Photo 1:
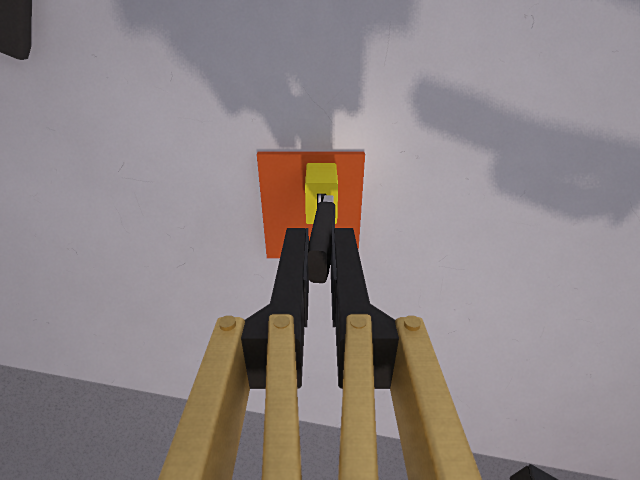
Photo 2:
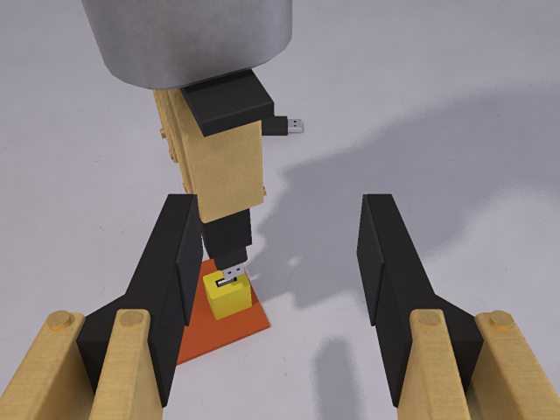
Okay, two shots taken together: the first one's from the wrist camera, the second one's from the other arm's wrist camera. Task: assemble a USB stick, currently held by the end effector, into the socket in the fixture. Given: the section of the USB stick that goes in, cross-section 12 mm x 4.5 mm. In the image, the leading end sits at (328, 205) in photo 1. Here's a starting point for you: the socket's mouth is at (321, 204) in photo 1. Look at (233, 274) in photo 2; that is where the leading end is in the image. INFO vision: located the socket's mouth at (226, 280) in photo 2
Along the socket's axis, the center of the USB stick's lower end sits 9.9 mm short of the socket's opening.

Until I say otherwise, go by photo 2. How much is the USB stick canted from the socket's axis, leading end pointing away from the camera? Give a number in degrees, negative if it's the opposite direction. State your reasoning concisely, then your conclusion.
If it were straight, the USB stick would be seen about 32° from end-on
It's seen about 38° from end-on
Its tail end leans 38 - 32 = 6° away from the camera, so its leading end points towards the camera
Answer: -6
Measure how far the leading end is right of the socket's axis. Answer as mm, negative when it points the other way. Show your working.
Leading end at (233, 274), socket at (226, 280)
Gap along the axis ≈ 9.9 mm
Pushed straight in, it lands at (235, 282)
Its miss has a component of 8.4 px right
Scale that way ≈ 1.7 px/mm
Offset = 8.4 / 1.7 = 4.9 mm
Answer: +4.9
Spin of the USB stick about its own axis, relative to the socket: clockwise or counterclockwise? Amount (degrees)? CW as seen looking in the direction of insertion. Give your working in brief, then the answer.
Across its leading end, its midline runs from (224, 277) to (243, 270)
Matched to the socket, that would run from (224, 277) to (243, 270)
So it's rolled about 0°
Answer: 0 deg
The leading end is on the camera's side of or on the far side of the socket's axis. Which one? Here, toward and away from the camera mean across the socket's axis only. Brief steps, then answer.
Photo 2: leading end at (233, 274), socket at (226, 280)
Photo 1: leading end at (328, 205), socket at (321, 204)
Let g be the gap along the axis, d the offset away from photo 2's camera, and s the offset to the right in photo 2
s ≈ 4.9 mm
In photo 2 it looks 2.9 mm out along the axis: 0.52 g + 0.86 d - 0.01 s = 2.9
In photo 1 it looks 0.9 mm out along the axis: 0.47 g - 0.21 d - 0.86 s = 0.9
Solving: g = 9.8 mm, d = -2.5 mm
Answer: camera's side
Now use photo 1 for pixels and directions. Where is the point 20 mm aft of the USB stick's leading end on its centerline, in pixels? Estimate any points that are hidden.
(324, 227)
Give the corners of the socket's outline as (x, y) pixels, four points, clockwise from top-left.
(316, 193), (326, 193), (326, 214), (316, 214)
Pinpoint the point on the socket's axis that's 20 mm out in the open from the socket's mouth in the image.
(321, 223)
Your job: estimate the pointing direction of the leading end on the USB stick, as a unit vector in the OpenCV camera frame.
[0.11, -0.56, 0.82]
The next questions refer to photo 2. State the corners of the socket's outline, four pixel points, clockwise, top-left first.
(214, 281), (234, 273), (237, 280), (217, 287)
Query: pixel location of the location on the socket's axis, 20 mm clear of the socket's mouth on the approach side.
(223, 262)
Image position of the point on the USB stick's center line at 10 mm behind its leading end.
(231, 263)
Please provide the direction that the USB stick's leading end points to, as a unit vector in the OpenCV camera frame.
[0.05, 0.69, 0.72]
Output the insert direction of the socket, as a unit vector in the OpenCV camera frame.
[0.00, 0.63, 0.78]
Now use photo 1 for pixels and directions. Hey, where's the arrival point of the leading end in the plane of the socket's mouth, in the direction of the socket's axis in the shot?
(328, 196)
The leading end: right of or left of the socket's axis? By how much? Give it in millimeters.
3.7 mm right
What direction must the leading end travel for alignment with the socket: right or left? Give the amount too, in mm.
3.7 mm left
